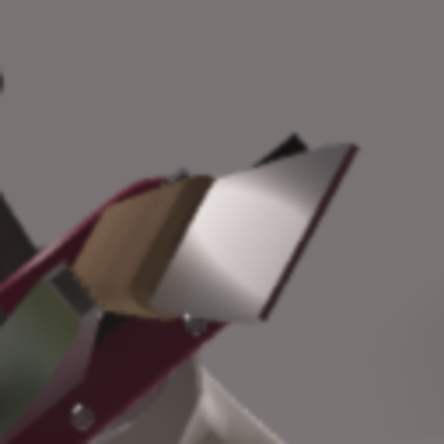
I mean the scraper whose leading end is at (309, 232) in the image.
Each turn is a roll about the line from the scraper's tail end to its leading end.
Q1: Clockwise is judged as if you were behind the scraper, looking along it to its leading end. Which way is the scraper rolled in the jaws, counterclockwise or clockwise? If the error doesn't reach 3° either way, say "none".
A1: Clockwise
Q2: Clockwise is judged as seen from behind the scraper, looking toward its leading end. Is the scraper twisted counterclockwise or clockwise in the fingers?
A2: Clockwise
